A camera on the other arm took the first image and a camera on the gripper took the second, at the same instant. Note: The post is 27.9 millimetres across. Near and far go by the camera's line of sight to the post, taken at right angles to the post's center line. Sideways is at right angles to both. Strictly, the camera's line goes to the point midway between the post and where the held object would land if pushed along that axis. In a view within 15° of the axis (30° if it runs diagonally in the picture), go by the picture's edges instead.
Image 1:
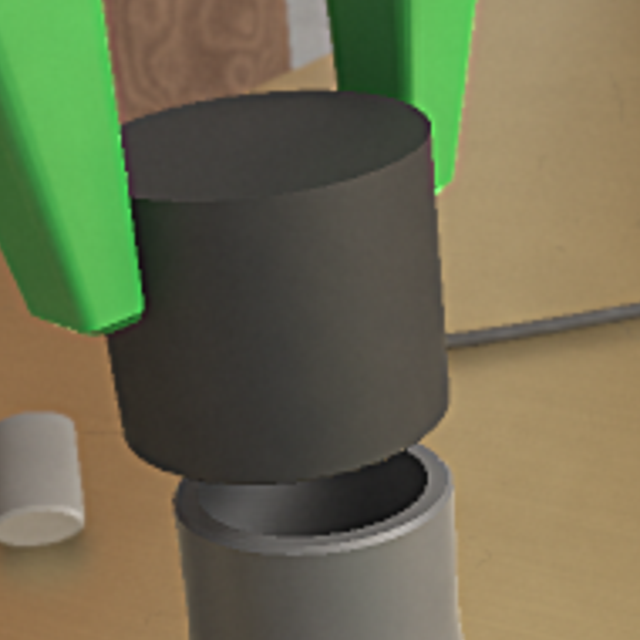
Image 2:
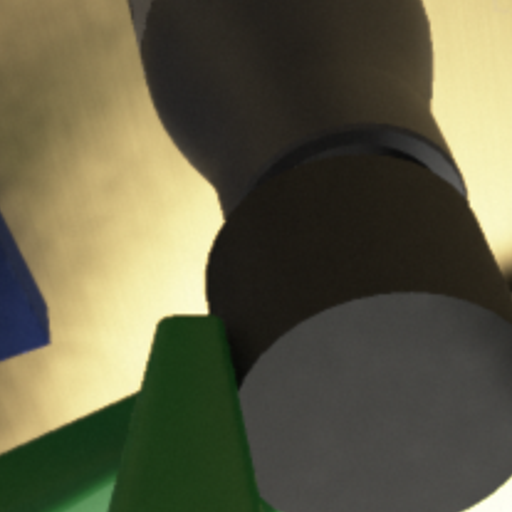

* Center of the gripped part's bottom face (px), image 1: [286, 411]
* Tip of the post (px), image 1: [312, 483]
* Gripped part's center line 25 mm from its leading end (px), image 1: [253, 148]
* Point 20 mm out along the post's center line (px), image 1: [296, 287]
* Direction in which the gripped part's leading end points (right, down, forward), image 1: [0.09, 0.82, 0.57]
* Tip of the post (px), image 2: [350, 228]
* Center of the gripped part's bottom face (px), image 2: [343, 272]
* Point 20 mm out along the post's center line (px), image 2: [389, 334]
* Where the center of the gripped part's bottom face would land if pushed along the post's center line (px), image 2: [328, 229]
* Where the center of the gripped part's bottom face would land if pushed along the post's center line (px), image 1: [294, 492]
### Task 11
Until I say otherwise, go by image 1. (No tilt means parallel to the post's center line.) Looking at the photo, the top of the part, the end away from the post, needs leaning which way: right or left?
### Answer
right
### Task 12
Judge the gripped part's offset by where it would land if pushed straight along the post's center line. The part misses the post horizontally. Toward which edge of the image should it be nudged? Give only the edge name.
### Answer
right
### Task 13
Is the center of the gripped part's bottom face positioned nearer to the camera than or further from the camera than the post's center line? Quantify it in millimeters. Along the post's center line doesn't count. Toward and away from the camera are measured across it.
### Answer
Nearer, 1.8 mm
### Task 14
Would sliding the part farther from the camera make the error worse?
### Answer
No
